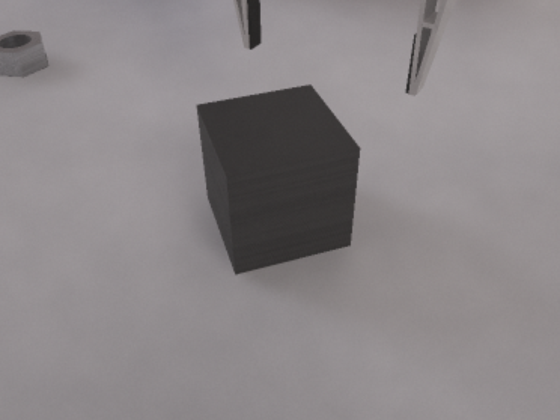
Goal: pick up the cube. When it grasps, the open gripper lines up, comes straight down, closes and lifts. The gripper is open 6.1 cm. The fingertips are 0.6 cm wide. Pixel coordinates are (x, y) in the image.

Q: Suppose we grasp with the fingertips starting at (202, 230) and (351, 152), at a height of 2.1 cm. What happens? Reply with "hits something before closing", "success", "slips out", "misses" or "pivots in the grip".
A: success
